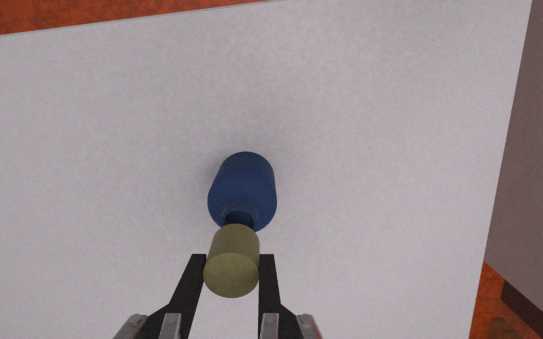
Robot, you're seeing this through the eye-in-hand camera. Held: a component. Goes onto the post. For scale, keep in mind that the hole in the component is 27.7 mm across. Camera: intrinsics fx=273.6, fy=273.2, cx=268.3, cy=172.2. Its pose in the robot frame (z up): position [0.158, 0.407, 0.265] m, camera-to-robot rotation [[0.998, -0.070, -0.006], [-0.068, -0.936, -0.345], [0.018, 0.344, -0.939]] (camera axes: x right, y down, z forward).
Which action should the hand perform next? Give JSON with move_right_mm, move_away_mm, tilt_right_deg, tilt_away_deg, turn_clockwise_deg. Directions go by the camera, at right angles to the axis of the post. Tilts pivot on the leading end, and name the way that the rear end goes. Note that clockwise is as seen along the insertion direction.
{"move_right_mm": -0.2, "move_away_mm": 0.0, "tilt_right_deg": 0, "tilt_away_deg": 0, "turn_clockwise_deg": 0}
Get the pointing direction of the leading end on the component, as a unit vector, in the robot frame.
[-0.01, 0.00, -1.00]
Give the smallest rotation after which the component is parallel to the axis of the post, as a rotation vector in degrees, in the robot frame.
[0, 0, 0]
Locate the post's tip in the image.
(239, 223)
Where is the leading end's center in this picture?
(236, 244)
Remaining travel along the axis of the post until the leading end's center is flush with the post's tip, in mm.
25 mm
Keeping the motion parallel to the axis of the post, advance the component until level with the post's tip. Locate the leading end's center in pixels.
(239, 223)
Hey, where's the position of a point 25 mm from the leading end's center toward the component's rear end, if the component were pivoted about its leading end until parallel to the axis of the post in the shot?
(231, 270)
